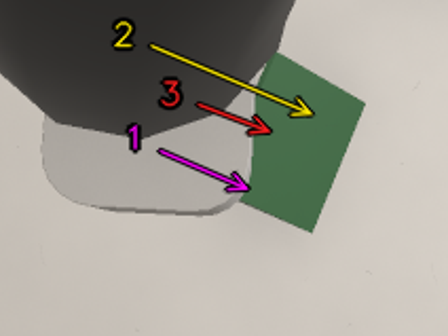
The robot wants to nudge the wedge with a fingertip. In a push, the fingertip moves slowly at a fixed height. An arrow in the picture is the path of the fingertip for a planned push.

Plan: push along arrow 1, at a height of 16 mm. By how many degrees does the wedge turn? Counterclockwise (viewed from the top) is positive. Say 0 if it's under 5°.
27
